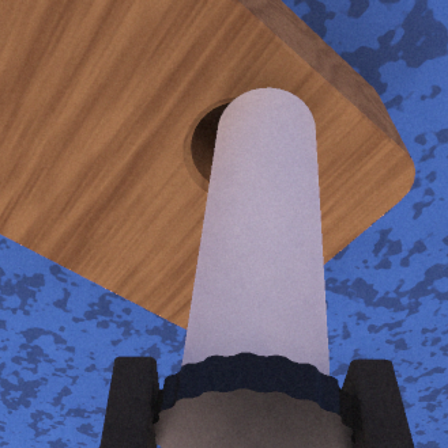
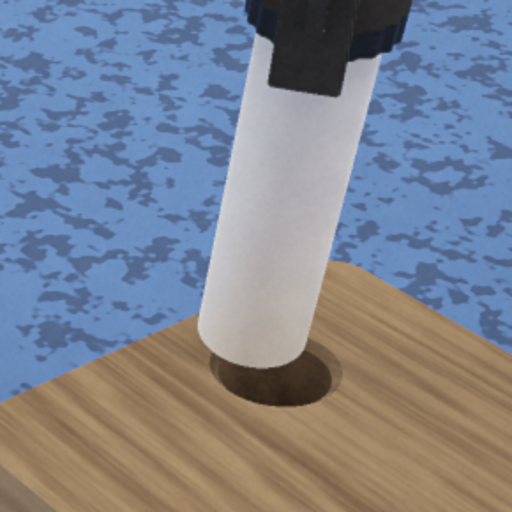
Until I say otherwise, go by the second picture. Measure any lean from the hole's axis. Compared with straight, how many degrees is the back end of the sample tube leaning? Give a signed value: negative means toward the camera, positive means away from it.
-5.6°
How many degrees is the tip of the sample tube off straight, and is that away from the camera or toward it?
5.6°, away from the camera
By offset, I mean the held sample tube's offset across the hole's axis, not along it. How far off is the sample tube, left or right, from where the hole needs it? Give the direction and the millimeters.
6.2 mm left
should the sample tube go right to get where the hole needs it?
yes
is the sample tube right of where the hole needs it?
no
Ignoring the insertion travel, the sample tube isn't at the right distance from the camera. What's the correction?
Bring it closer to the camera.
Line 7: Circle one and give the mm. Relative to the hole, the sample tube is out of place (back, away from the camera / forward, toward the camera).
Back, away from the camera, 6.9 mm
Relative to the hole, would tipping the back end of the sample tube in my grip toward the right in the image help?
No
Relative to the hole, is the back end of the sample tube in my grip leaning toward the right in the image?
Yes
